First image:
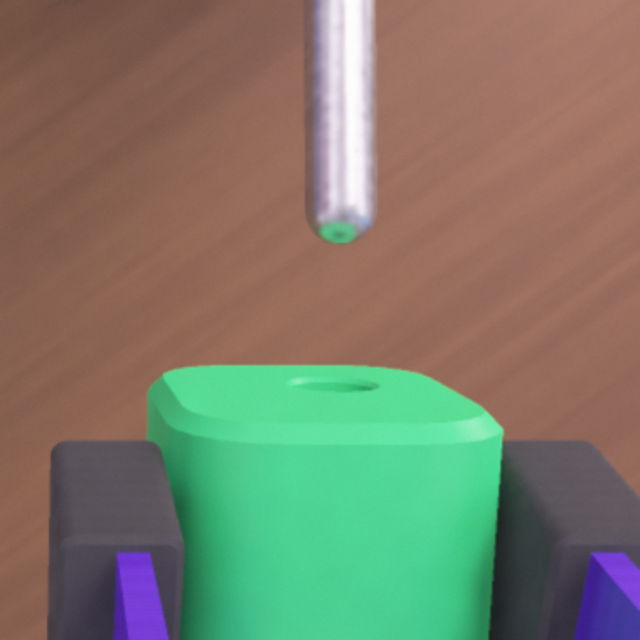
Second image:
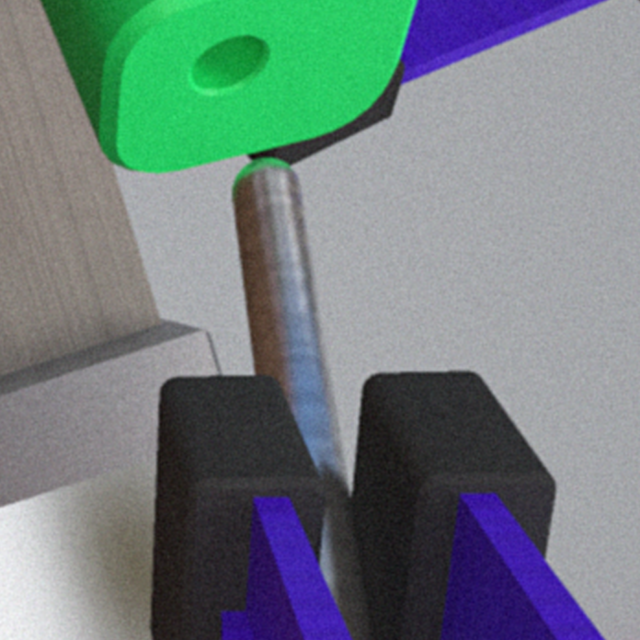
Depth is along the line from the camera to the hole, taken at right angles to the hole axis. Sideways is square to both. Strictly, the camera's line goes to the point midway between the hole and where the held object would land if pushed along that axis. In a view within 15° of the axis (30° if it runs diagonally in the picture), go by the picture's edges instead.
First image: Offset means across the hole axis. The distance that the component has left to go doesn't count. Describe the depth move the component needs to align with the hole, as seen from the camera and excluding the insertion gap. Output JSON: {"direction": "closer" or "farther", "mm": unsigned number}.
{"direction": "closer", "mm": 1.4}
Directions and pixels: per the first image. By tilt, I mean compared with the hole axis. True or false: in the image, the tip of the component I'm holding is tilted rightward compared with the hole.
True
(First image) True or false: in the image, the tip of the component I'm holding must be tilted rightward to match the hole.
False
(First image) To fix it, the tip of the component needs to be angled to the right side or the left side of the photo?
It needs to be angled to the left side.
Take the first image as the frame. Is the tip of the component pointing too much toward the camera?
Yes
